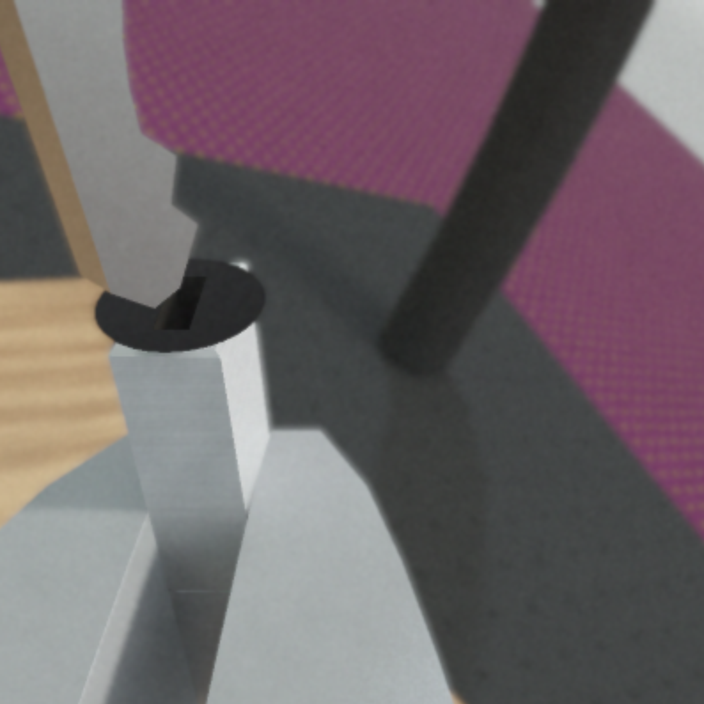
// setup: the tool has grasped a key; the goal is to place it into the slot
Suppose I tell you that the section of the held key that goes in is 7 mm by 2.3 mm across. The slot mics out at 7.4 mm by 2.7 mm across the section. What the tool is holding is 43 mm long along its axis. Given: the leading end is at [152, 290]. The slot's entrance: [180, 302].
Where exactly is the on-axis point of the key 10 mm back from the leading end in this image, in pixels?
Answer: [110, 138]
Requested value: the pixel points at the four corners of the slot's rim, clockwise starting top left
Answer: [173, 276], [207, 277], [189, 330], [152, 330]
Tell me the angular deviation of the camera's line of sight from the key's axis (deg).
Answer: 49.0
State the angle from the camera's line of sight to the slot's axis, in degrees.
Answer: 58.1
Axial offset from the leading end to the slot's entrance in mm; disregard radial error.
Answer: 10.6 mm
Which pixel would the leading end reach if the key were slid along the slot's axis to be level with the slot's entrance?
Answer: [182, 431]
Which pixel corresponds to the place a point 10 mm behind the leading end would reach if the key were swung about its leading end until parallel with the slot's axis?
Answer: [117, 119]
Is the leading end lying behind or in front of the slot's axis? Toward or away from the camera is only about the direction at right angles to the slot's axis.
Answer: In front
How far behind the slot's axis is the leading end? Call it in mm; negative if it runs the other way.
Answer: -15.3
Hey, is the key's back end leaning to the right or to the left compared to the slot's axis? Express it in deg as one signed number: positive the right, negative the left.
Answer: -2.9
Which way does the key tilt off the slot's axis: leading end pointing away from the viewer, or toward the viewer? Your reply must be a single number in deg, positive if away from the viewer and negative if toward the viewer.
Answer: 10.2
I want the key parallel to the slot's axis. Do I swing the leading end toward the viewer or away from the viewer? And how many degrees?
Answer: 10.2° toward
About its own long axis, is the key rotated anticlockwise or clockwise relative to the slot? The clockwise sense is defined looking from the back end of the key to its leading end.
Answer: Clockwise
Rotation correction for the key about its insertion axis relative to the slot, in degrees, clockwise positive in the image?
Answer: -33.6
